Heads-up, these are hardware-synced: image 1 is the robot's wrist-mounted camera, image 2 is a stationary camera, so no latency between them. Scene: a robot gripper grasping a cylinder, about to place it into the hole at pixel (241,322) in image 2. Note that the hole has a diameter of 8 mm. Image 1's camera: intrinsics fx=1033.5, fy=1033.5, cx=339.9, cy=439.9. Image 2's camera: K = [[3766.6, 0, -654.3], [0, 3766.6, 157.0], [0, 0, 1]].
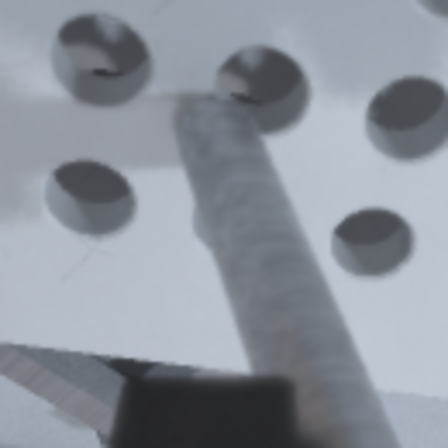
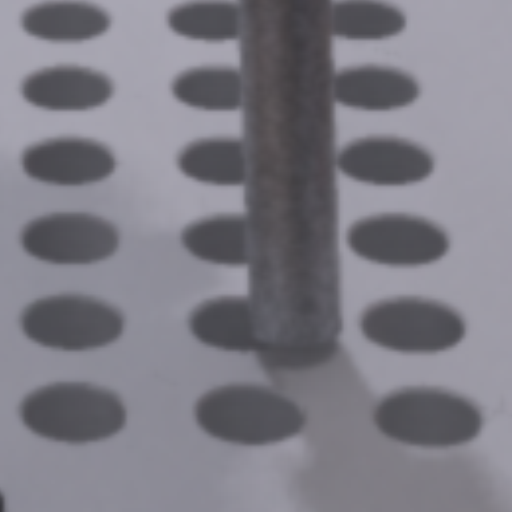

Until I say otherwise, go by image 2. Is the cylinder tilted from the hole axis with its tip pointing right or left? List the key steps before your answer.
Tip at [295, 329]
20 mm back along its center line: [287, 88]
If it were straight, that would be at [304, 108]
The difference has a component of 17.7 px left
At about 13.36 px/mm, that's 17.7 / 13.36 = 1.3 mm
Its rear end leans asin(1.3 / 20) = 4° that way, so its tip points right
=> right

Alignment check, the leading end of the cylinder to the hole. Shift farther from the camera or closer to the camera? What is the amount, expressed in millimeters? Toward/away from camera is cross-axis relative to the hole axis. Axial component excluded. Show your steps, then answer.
Image 2: tip at [295, 329], hole at [241, 322]
Image 1: tip at [217, 137], hole at [260, 94]
Let g be the gap along the axis, d the offset away from image 2's camera, and s the offset to the right in image 2
s ≈ 4.2 mm
In image 2 it looks -0.4 mm out along the axis: 0.85 g + 0.53 d = -0.4
In image 1 it looks -3.8 mm across the axis (right is positive): 0.96 d - 0.29 s = -3.8
Solving: g = 1.2 mm, d = -2.7 mm
=> 2.7 mm farther

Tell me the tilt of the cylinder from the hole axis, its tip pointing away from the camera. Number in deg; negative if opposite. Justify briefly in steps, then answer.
If it were straight, the cylinder would be seen about 58° from end-on
It's seen about 69° from end-on
Its rear end leans 69 - 58 = 11° farther from the camera, so its tip points closer to the camera
=> -11

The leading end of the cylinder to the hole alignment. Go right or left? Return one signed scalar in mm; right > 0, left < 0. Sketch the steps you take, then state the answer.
Tip at [295, 329], hole at [241, 322]
Gap along the axis ≈ 1.3 mm
Pushed straight in, it lands at [295, 343]
Its miss has a component of 54.5 px right
Scale that way ≈ 12.9 px/mm
Offset = 54.5 / 12.9 = 4.2 mm
=> -4.2
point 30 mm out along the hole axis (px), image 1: [270, 323]
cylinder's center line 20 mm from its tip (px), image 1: [270, 274]
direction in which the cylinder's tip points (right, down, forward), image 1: [-0.27, -0.69, 0.67]
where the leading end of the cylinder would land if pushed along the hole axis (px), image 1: [217, 130]
